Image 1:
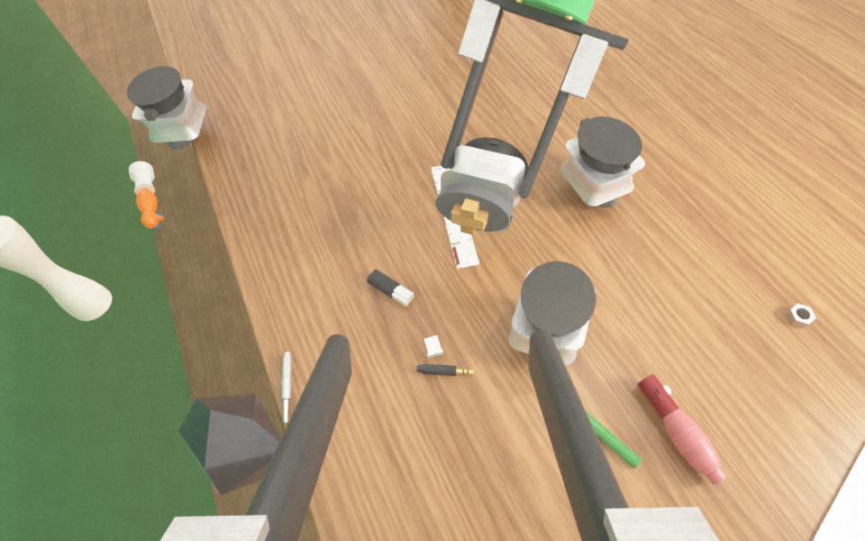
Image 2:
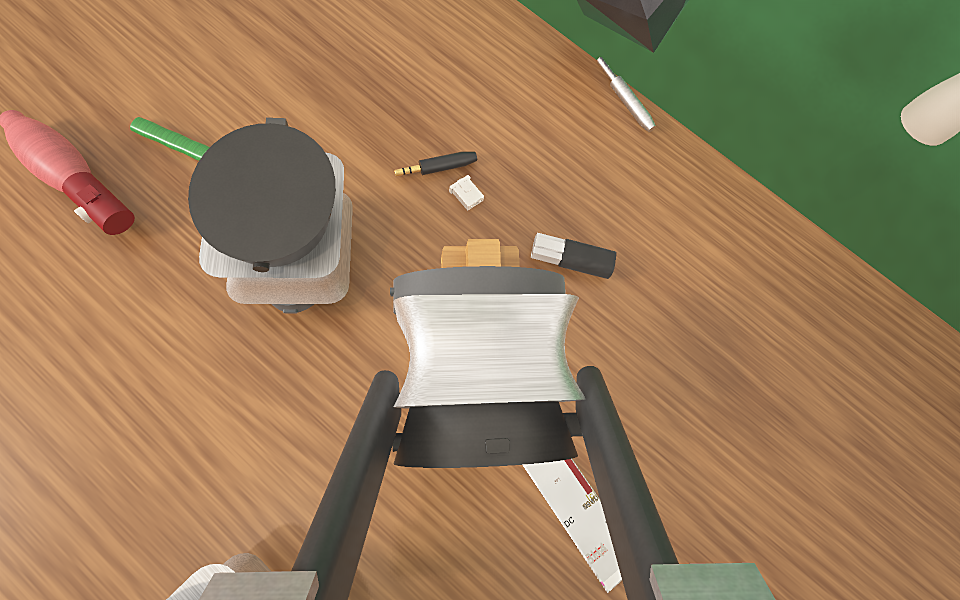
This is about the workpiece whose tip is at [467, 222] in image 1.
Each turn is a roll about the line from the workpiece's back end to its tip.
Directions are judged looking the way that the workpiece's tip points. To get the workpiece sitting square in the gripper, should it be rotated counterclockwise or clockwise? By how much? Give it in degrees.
Counterclockwise, 9 degrees
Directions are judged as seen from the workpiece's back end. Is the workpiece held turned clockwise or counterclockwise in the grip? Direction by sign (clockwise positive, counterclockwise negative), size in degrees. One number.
9
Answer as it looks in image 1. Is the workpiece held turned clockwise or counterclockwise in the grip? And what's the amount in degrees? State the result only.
Counterclockwise, 9 degrees
